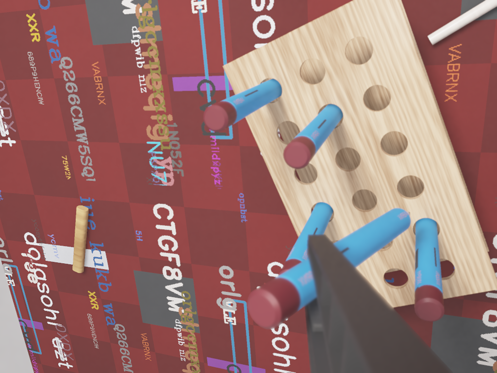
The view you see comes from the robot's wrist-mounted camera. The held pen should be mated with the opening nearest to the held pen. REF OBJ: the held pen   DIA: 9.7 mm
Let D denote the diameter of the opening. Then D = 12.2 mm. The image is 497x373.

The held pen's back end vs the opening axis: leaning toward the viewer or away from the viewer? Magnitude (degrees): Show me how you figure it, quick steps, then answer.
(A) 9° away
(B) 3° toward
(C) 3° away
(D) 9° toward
Leading end at (408, 212)
50 mm back along its center line: (359, 245)
If it were straight, that would be at (406, 274)
The difference has a component of 20.6 px toward the viewer
At about 2.72 px/mm, that's 20.6 / 2.72 = 7.6 mm
Its back end leans asin(7.6 / 50) = 9° that way, so its leading end points away from the viewer
So: D
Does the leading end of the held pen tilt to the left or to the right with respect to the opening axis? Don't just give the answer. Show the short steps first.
Leading end at (408, 212)
50 mm back along its center line: (359, 245)
If it were straight, that would be at (406, 274)
The difference has a component of 47.4 px to the left
At about 3.22 px/mm, that's 47.4 / 3.22 = 14.7 mm
Its back end leans asin(14.7 / 50) = 17° that way, so its leading end points to the right
So: right
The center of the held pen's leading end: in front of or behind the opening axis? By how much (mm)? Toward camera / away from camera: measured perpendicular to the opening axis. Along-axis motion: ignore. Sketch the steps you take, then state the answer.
Leading end at (408, 212), opening at (410, 187)
Gap along the axis ≈ 27.8 mm
Pushed straight in, it lands at (410, 189)
Its miss has a component of 2.3 px away from the viewer
Scale that way ≈ 1.98 px/mm
Offset = 2.3 / 1.98 = 1.2 mm
So: 1.2 mm behind
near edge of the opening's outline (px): (411, 175)
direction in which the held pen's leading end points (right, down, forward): [0.61, -0.17, 0.78]
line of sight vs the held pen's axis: 22°
